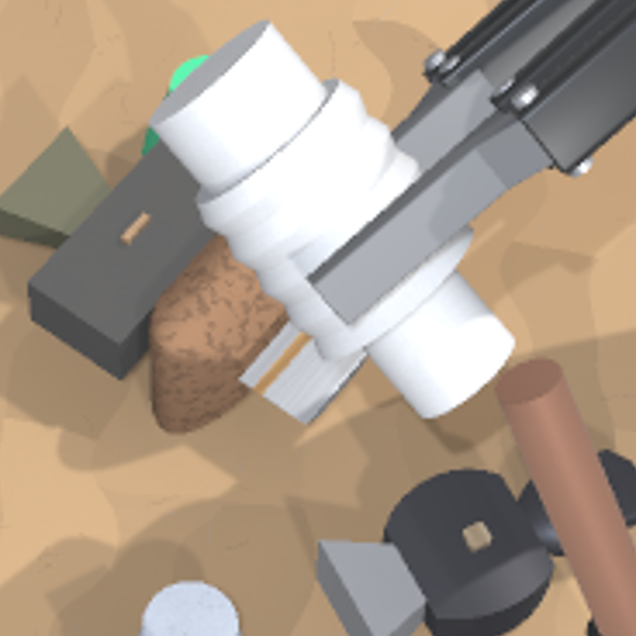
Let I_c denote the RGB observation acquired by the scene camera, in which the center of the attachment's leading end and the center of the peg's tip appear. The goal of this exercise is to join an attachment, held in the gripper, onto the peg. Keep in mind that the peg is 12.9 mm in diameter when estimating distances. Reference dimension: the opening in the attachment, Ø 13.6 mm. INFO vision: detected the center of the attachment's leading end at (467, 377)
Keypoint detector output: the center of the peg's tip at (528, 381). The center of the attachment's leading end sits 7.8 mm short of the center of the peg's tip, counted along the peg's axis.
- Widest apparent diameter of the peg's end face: 70 px
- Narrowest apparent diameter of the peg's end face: 39 px

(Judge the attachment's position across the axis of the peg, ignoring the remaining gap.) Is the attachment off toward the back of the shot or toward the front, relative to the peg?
Toward the front

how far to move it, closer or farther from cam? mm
farther, 3 mm

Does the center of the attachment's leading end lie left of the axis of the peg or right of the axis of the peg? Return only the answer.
Left

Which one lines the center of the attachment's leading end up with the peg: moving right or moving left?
Right

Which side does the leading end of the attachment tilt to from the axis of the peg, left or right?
Right

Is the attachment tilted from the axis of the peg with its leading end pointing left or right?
Right

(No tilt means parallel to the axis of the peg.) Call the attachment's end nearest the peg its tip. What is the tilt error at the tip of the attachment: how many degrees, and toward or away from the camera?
17° toward the camera

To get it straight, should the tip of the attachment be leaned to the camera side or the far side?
Lean it 17° to the far side.
